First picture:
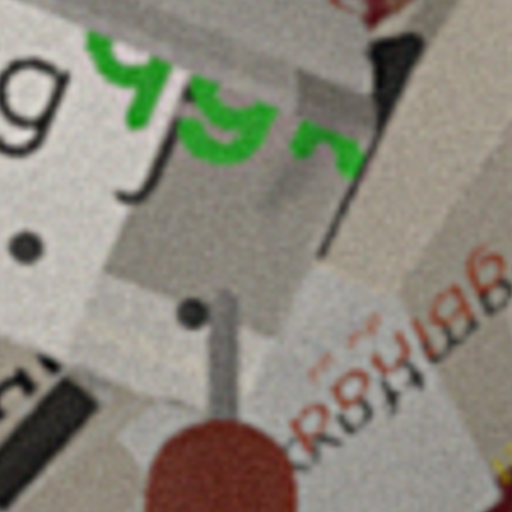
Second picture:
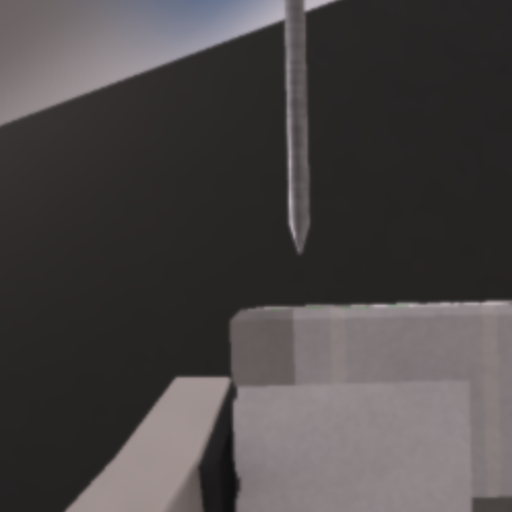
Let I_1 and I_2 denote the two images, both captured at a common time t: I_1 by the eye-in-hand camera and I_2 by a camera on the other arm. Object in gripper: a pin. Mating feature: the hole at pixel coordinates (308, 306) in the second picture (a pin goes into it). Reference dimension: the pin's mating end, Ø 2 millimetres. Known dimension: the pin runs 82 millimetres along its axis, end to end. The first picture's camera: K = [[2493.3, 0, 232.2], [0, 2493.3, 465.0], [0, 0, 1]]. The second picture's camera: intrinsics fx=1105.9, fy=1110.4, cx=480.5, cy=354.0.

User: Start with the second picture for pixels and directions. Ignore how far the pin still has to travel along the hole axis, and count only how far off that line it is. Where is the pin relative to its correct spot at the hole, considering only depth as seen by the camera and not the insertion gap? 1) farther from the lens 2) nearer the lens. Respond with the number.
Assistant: 2
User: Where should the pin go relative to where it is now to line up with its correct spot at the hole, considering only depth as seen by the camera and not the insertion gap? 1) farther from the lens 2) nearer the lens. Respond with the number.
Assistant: 1
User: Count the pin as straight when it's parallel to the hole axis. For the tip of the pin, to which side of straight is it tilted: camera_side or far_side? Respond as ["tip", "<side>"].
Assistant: ["tip", "far_side"]
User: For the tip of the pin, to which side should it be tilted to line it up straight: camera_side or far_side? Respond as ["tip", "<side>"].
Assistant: ["tip", "camera_side"]
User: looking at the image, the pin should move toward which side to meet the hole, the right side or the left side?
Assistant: the right side
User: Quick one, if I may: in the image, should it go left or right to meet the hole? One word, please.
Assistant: right
